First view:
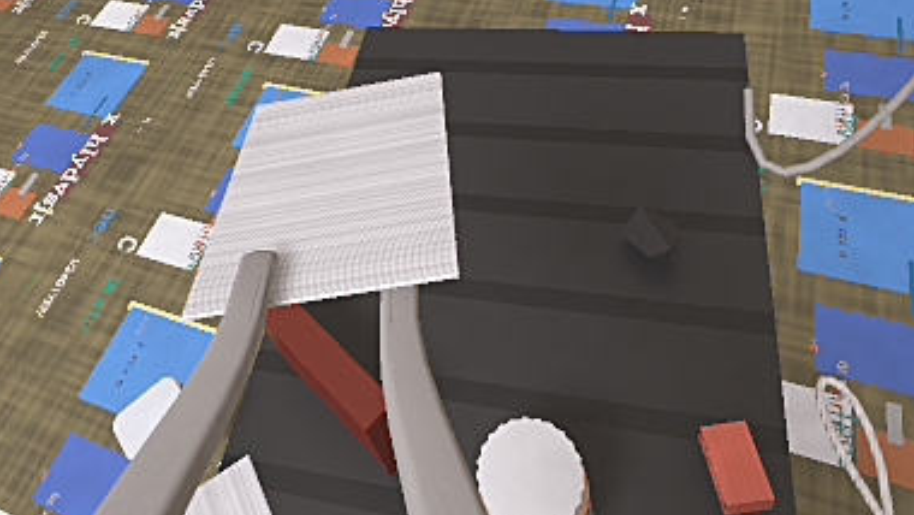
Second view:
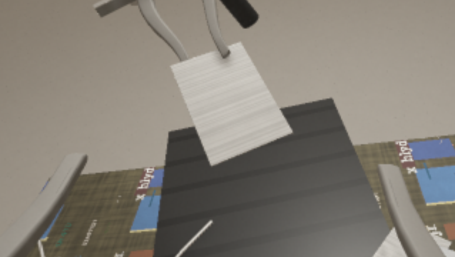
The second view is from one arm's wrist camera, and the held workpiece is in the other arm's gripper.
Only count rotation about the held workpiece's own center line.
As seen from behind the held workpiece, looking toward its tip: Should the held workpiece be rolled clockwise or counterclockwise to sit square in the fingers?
Clockwise
